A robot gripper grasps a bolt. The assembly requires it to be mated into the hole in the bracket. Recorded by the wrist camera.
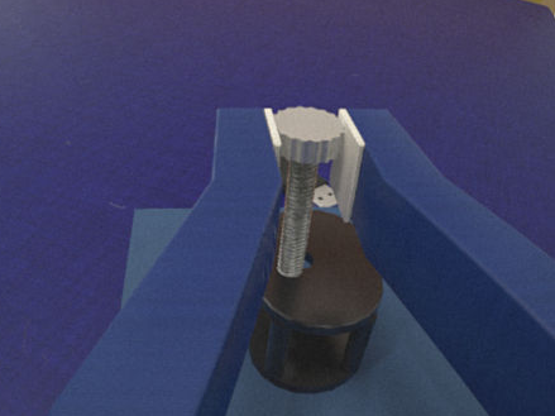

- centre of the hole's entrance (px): [300, 259]
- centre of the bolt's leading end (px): [290, 269]
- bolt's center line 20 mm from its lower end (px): [299, 198]
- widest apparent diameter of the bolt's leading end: 25 px
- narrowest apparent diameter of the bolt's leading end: 17 px
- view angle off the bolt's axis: 48°
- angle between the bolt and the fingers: 90°
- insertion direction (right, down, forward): [0.01, 0.83, 0.55]
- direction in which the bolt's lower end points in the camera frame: [0.01, 0.84, 0.54]
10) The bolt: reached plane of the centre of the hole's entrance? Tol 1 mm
yes
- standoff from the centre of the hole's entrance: 0 mm
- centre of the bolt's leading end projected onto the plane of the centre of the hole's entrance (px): [290, 269]
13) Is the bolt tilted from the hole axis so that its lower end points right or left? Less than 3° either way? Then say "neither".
neither
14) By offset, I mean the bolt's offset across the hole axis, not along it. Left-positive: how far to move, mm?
-2 mm
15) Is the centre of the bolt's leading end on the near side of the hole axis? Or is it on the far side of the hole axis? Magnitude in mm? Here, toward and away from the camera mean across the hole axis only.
near side, 4 mm
